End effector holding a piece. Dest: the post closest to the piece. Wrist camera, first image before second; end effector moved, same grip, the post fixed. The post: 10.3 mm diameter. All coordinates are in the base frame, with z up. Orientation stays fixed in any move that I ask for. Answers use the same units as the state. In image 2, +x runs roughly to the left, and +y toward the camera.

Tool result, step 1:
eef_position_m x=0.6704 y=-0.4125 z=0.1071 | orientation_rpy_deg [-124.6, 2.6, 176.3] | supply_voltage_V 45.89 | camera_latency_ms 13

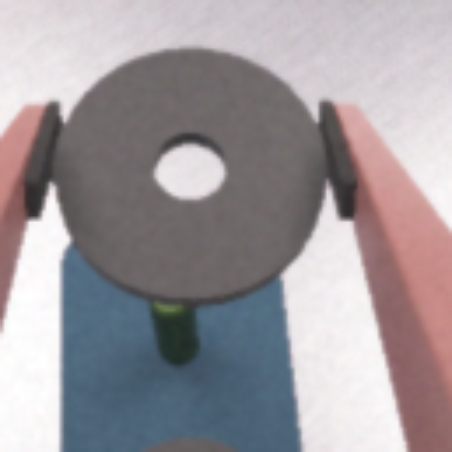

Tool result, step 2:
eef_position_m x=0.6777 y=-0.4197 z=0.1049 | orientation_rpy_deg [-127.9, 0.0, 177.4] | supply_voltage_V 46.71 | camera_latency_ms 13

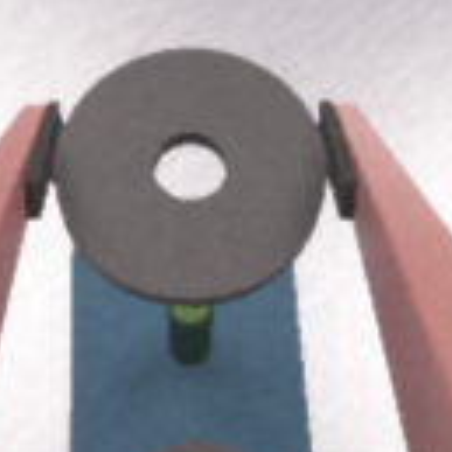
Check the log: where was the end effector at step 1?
x=0.6704 y=-0.4125 z=0.1071
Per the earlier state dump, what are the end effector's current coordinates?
x=0.6777 y=-0.4197 z=0.1049
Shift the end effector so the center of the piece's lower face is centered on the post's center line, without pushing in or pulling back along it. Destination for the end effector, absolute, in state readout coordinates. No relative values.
x=0.6776 y=-0.4214 z=0.1049
